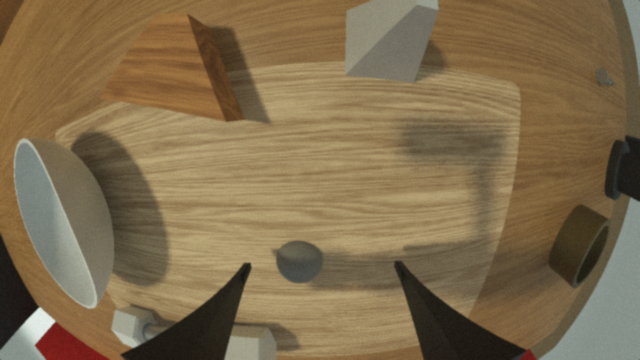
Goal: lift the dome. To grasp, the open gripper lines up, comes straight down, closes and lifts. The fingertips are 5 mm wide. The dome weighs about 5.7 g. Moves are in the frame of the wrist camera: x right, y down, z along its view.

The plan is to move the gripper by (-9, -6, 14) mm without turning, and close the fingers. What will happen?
A finger catches its edge, and pushes it aside.

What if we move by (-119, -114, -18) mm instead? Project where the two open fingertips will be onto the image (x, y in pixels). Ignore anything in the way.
(106, 98) and (193, 72)

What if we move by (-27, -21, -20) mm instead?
(194, 236) and (358, 240)
